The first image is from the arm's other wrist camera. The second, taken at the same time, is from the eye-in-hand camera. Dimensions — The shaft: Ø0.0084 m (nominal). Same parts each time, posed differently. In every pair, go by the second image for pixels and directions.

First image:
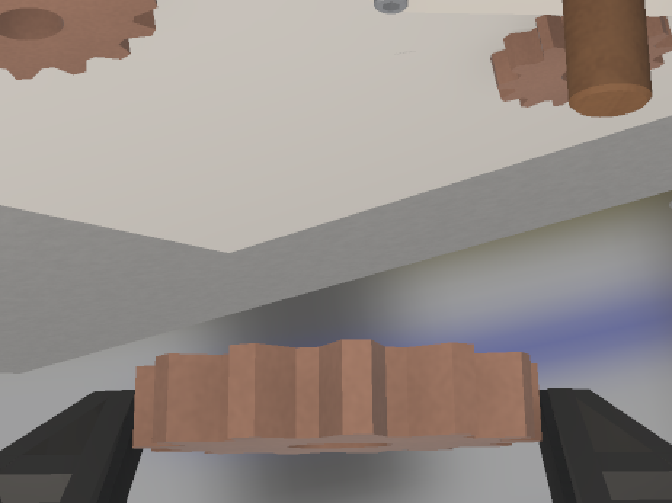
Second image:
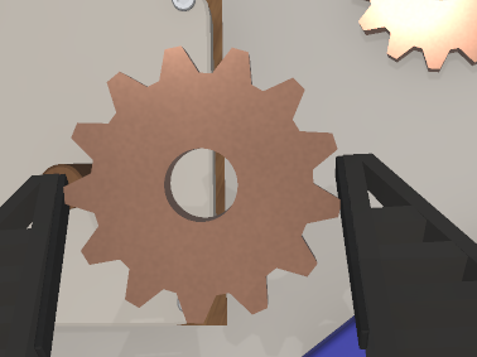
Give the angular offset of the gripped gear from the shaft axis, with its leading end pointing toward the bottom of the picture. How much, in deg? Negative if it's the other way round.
-1
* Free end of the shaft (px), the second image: (60, 187)
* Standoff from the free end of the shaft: 27 mm

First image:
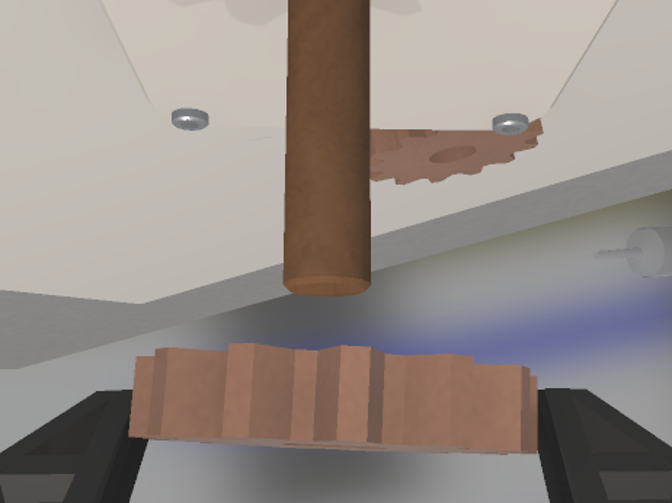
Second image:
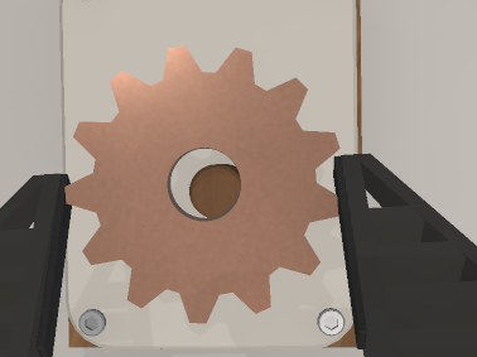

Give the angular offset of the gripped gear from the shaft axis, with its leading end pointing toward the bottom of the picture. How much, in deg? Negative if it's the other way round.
0
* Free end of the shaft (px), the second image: (216, 191)
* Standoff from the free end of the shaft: 7 mm

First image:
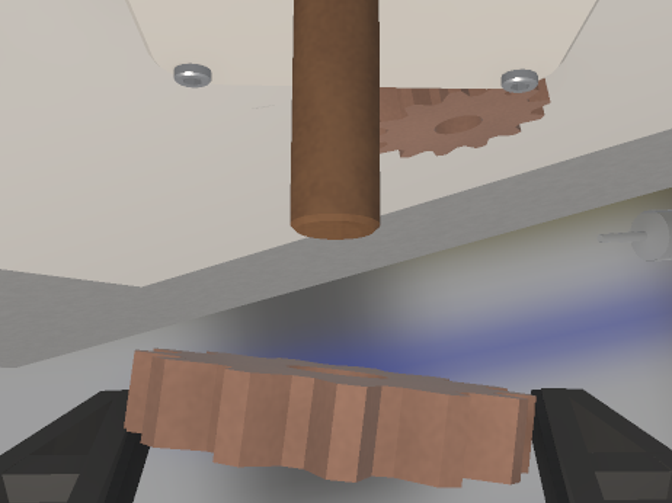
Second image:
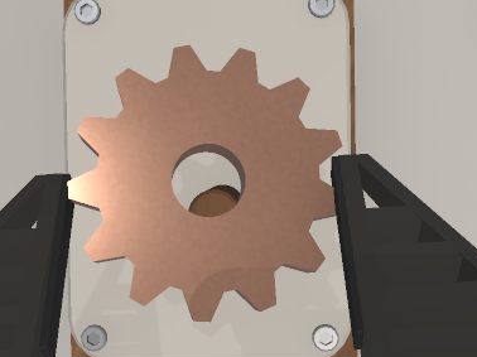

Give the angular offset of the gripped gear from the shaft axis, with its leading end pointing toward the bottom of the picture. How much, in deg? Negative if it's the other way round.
+8
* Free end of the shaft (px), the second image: (213, 216)
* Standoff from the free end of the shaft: 13 mm

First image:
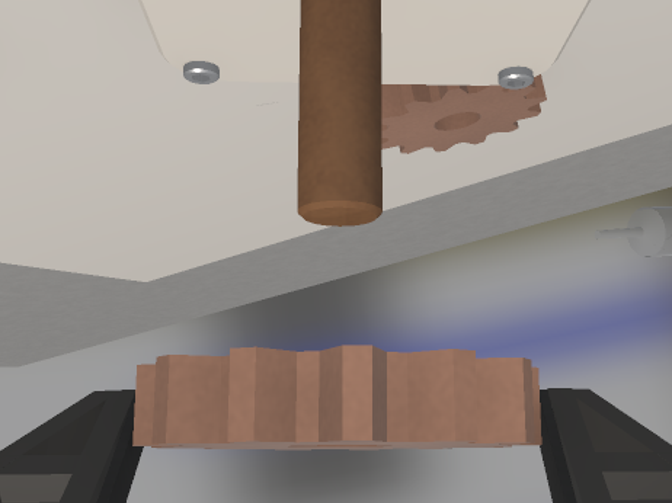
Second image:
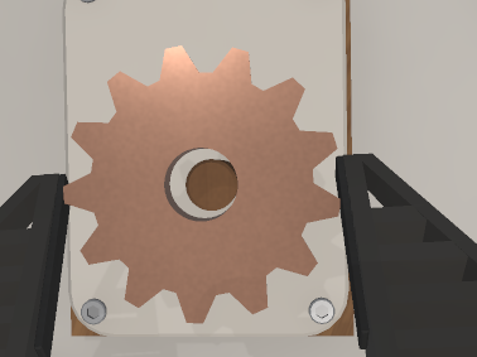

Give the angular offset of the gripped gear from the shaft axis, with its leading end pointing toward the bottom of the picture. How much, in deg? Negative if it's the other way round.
0
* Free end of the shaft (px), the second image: (211, 185)
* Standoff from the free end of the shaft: 15 mm

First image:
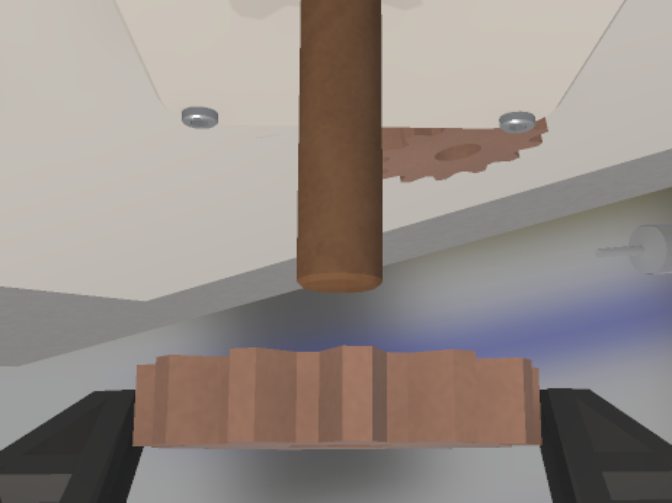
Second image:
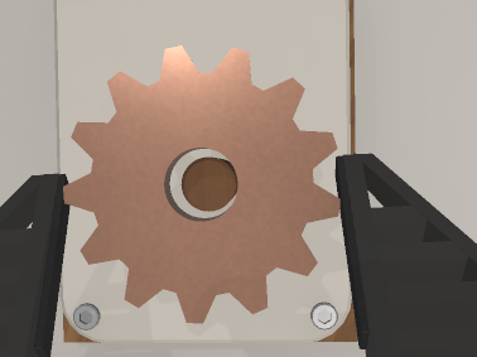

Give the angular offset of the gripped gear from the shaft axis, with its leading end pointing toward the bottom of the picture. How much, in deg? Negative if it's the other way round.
0
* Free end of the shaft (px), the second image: (208, 184)
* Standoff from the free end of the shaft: 8 mm

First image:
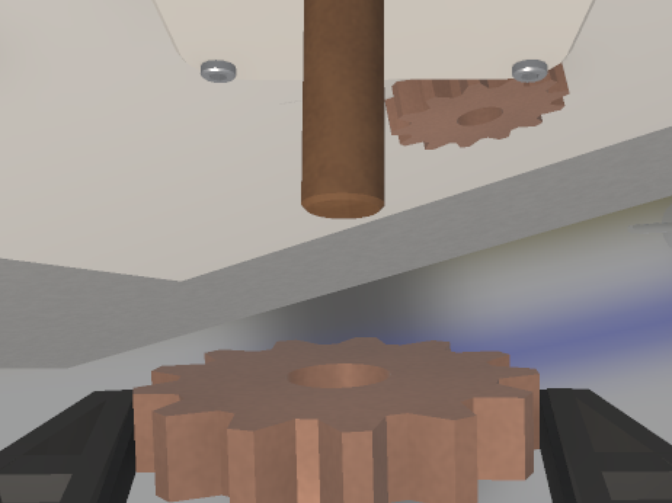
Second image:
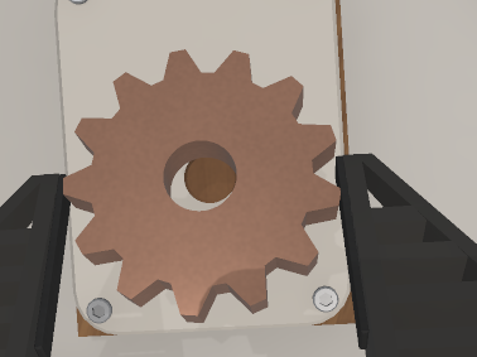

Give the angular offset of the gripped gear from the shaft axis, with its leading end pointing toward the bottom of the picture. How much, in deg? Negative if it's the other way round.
+18
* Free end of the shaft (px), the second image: (209, 177)
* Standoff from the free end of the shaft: 17 mm
